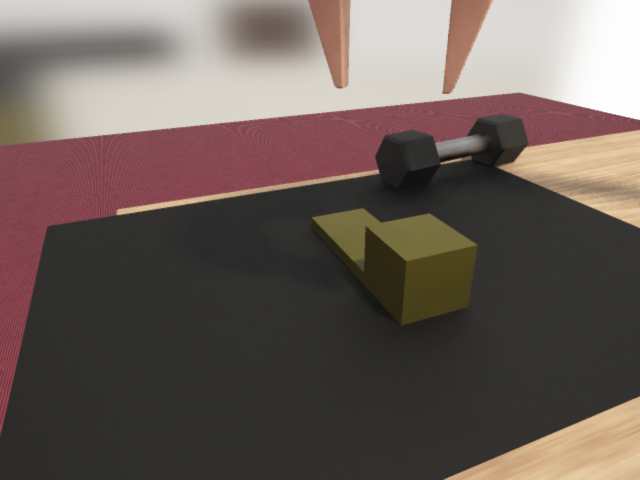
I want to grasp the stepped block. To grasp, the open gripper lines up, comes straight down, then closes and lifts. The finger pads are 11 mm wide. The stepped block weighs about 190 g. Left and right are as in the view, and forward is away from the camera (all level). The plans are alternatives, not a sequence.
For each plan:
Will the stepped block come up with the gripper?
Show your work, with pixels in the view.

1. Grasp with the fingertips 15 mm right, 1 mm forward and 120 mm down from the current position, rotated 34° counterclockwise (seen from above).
Open fingertips: [367, 288] and [443, 277]
Their height above the table: 32 mm
Way in: a finger hits the stepped block at [447, 250].
Answer: No.

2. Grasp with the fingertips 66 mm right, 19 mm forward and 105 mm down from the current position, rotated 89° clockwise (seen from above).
Open fingertips: [477, 268] and [482, 232]
Their height above the table: 46 mm
Way in: clear.
The fingers overlap it by 3 mm from their tips.
They meet a corner or a slope.
That's too steep for friction to hold.
Answer: No.
